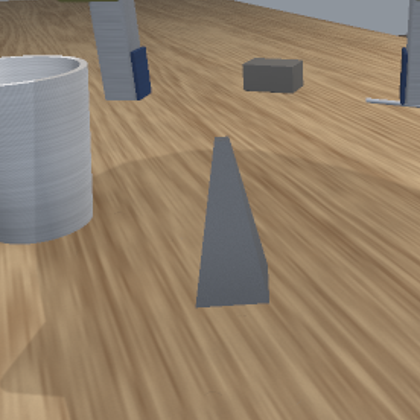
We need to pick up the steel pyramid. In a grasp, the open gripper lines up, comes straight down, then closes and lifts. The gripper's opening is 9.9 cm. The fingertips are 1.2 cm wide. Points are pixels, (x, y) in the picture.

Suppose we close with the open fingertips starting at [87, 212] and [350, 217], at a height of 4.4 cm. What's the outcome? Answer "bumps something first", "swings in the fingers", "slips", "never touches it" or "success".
never touches it
